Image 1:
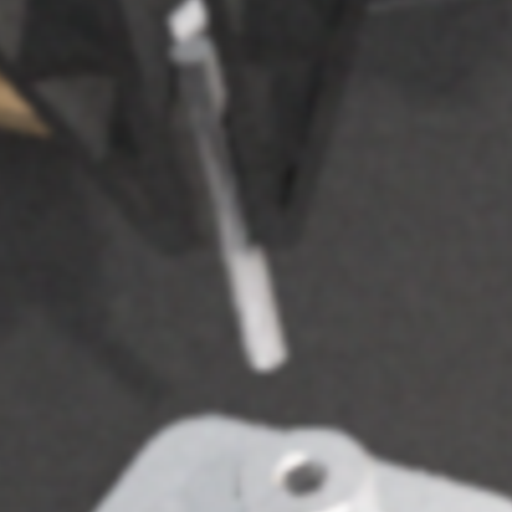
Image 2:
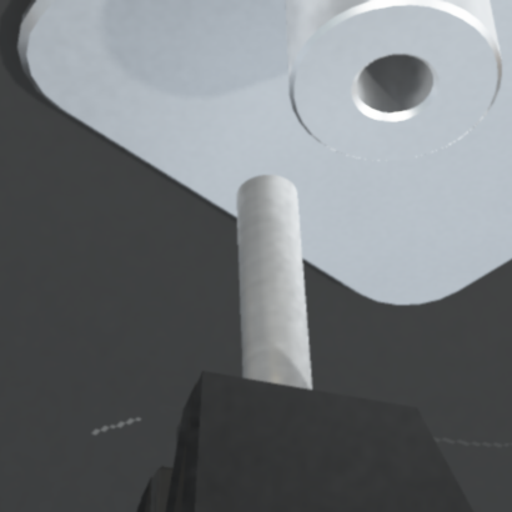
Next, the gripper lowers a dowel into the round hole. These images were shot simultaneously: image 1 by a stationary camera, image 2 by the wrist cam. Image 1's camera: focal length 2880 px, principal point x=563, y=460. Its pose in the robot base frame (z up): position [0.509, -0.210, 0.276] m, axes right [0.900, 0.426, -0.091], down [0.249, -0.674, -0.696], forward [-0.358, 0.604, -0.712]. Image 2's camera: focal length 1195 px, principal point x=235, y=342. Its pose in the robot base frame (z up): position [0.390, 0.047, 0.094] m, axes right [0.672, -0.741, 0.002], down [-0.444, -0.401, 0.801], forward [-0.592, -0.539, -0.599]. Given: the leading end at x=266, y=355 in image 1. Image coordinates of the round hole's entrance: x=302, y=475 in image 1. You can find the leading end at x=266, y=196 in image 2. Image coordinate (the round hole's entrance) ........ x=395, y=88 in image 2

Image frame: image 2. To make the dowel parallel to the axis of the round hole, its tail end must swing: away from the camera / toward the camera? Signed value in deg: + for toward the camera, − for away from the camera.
1

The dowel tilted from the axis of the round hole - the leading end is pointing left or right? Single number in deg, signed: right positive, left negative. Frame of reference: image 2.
-1

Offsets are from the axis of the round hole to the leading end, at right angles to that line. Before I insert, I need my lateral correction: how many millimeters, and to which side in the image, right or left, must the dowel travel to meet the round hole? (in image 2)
10.6 mm, right
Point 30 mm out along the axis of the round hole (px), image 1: x=263, y=300
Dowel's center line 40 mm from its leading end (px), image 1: x=206, y=111
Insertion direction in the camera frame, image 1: [0.09, 0.70, 0.71]
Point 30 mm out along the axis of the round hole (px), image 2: x=432, y=394
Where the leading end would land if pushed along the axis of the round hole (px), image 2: x=264, y=91
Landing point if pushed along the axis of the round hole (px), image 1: x=281, y=421
